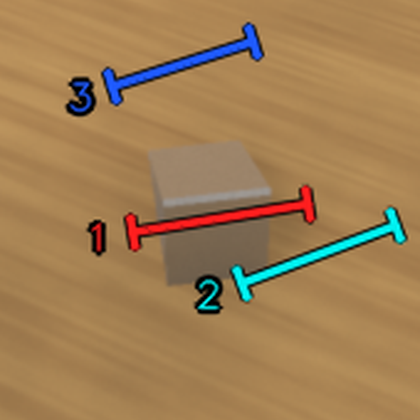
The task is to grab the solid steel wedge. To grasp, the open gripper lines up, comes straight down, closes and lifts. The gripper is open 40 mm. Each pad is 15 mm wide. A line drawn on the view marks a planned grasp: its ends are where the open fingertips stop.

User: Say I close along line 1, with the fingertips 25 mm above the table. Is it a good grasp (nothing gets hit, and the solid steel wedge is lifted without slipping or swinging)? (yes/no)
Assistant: yes
